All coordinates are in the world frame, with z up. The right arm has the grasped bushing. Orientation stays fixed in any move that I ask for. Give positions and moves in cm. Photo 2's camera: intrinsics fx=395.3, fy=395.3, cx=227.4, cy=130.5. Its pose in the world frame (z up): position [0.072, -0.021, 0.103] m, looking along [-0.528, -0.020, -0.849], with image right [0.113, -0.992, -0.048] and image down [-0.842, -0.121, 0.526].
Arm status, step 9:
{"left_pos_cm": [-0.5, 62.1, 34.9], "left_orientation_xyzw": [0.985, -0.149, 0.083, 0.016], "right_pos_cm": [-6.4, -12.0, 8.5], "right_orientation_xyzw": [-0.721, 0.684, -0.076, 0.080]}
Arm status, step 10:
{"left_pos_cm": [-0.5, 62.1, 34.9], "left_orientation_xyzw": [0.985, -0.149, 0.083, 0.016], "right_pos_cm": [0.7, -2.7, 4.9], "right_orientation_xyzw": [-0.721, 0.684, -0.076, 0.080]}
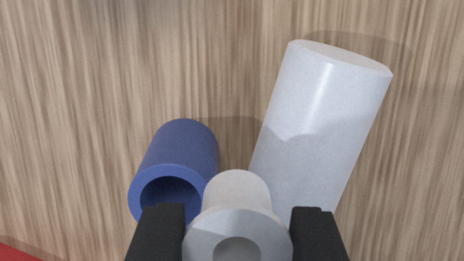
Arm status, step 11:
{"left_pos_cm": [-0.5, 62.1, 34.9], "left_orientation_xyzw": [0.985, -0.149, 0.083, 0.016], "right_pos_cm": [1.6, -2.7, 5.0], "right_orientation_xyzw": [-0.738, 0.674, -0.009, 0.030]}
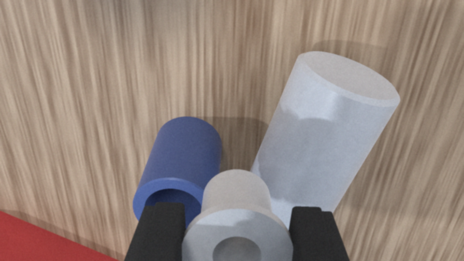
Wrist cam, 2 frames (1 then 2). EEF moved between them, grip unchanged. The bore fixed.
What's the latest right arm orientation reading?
[-0.738, 0.674, -0.009, 0.030]
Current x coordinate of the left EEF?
-0.5
